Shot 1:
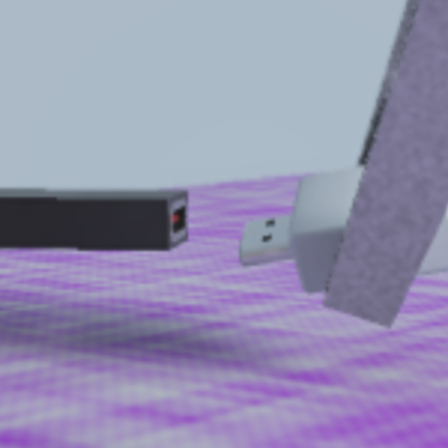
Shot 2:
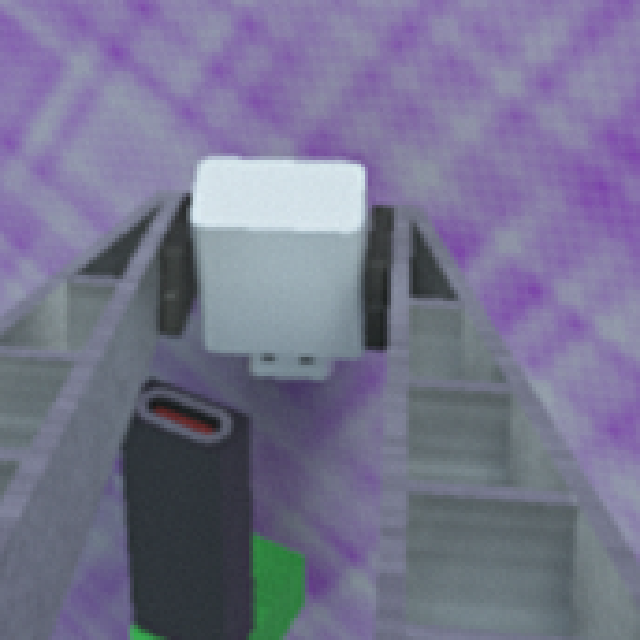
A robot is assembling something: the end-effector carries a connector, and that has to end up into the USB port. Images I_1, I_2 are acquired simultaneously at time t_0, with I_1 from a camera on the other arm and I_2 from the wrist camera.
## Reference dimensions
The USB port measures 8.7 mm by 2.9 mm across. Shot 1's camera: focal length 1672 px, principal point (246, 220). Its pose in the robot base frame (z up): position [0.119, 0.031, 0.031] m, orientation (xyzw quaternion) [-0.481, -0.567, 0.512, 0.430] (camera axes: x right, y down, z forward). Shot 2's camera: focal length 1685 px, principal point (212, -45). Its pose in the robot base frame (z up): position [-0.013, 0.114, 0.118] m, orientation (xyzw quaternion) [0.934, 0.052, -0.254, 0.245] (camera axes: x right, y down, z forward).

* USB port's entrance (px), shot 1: (178, 220)
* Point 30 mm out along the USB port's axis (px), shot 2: (172, 179)
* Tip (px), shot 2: (290, 368)
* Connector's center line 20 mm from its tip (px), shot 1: (411, 216)
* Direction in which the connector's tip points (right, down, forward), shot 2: [0.07, 0.77, 0.64]
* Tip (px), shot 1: (244, 244)
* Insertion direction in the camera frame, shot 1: [-0.99, -0.01, 0.17]
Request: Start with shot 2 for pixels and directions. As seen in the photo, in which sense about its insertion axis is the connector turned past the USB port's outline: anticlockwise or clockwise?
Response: anticlockwise
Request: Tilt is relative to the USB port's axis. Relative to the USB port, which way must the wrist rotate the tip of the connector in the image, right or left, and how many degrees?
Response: Left, 3 degrees
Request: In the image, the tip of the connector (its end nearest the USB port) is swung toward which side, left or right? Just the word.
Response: right
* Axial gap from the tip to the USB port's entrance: 10 mm
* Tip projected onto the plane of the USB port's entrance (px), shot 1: (158, 243)
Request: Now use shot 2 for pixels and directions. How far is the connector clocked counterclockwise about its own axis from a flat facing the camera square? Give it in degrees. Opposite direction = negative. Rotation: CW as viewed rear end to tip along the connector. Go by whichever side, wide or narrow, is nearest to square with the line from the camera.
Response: -8
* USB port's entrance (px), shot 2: (183, 415)
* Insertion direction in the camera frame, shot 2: [0.03, 0.87, 0.48]
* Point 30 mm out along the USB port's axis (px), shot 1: (419, 223)
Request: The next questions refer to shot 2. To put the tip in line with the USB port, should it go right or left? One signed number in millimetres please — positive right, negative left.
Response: -11
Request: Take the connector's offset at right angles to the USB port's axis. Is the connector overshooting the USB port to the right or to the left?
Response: right
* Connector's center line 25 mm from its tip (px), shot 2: (278, 196)
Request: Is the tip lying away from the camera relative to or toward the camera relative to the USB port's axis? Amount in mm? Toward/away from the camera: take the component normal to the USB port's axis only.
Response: Toward, 5 mm
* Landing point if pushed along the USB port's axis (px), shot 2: (290, 445)
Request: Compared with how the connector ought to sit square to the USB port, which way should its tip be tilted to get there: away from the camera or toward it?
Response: Toward it
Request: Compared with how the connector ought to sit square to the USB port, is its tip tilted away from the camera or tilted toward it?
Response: Away from the camera
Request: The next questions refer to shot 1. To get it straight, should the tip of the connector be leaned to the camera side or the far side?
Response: Lean it 4° to the camera side.
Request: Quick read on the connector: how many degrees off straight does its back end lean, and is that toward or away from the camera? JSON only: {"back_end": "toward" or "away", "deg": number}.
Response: {"back_end": "toward", "deg": 4}
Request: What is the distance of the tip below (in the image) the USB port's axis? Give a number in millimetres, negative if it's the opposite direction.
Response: +3
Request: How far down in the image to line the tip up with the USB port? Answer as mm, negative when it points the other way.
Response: -3
